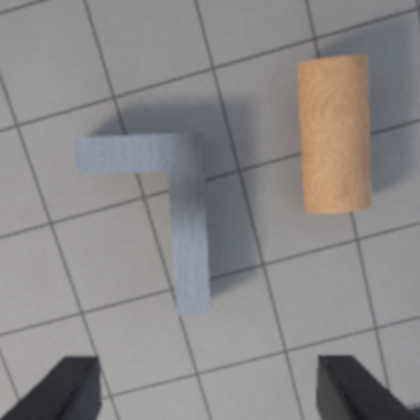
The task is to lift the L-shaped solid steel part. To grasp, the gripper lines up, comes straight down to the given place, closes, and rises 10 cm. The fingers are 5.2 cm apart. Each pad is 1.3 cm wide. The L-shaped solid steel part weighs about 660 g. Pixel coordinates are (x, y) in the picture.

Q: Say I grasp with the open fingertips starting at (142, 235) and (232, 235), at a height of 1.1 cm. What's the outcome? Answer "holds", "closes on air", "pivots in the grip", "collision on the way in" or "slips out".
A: holds
